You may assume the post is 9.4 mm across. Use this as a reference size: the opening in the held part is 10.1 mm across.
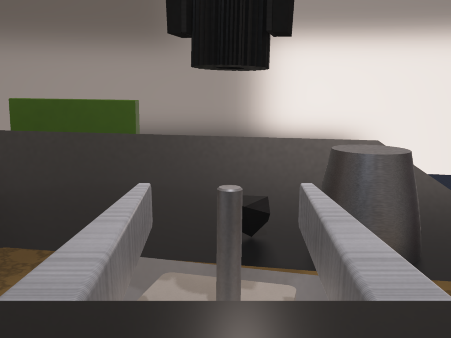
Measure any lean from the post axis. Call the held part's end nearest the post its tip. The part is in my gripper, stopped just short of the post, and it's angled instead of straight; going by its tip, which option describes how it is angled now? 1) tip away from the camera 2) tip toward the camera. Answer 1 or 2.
2
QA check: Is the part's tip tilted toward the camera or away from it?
The tip is tilted 2° toward the camera.
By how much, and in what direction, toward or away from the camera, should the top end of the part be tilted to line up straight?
2° toward the camera
